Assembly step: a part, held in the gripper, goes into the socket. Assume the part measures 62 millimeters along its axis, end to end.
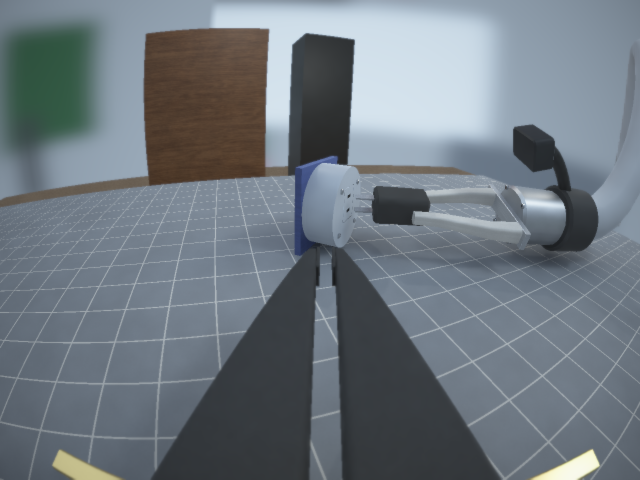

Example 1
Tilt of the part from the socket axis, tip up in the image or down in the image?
Down

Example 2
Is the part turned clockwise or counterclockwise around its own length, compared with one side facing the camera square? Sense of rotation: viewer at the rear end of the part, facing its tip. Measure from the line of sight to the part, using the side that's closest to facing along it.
Counterclockwise

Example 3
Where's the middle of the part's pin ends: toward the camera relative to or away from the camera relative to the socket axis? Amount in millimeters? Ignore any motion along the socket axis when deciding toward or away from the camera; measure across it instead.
Hard to tell from this view: somewhere between 3.0 mm toward and 9.0 mm away. I'd look again from closer, or from another side.

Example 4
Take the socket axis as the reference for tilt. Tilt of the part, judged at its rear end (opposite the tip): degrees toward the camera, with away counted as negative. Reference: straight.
-19°

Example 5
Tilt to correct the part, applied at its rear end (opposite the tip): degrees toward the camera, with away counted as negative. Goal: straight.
19°

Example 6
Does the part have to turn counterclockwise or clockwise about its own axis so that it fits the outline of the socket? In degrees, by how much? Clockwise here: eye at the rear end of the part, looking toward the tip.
Hard to tell from this view: somewhere between 33 degrees clockwise and 4 degrees clockwise. I'd look again from closer, or from another side.
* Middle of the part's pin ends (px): [355, 203]
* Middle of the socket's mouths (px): [348, 203]
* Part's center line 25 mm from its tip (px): [384, 204]
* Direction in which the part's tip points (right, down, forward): [-1.00, -0.05, 0.03]
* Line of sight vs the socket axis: 73 degrees
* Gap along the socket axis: 5.7 mm
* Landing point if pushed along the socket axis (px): [348, 202]
